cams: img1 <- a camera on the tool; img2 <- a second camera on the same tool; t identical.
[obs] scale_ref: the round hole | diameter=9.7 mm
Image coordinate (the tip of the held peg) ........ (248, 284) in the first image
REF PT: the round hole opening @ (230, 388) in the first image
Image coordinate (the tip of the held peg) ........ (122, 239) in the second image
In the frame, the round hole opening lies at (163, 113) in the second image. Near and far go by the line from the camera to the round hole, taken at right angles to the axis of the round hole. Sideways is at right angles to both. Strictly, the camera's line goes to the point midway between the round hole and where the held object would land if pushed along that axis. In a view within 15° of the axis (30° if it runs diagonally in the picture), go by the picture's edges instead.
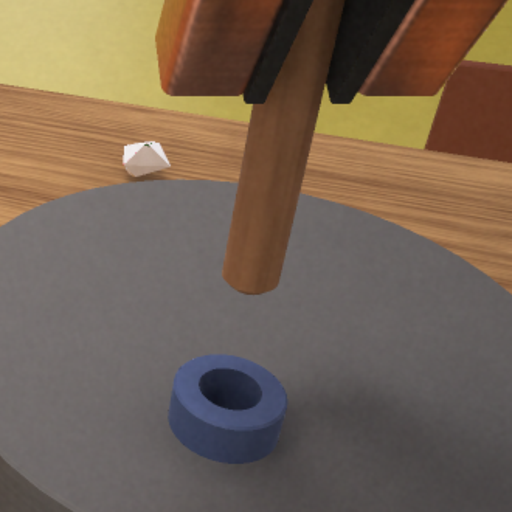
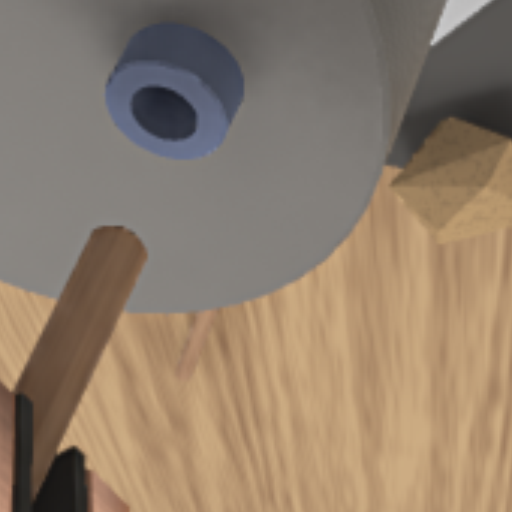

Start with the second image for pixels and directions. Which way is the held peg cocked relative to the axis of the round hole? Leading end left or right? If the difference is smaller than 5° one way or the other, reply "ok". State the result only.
ok

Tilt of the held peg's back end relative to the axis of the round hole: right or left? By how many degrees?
Right, 0.3°

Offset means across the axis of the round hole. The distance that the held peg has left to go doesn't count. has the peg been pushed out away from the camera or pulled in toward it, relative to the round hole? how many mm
pulled in toward the camera, 1 mm

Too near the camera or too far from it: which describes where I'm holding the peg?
Too near the camera.
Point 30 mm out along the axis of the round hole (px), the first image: (265, 225)
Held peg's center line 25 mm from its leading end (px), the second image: (44, 399)
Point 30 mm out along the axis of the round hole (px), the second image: (78, 284)
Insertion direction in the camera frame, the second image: [0.39, -0.82, 0.42]
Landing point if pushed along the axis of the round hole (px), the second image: (182, 118)
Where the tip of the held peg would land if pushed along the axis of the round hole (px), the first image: (224, 398)
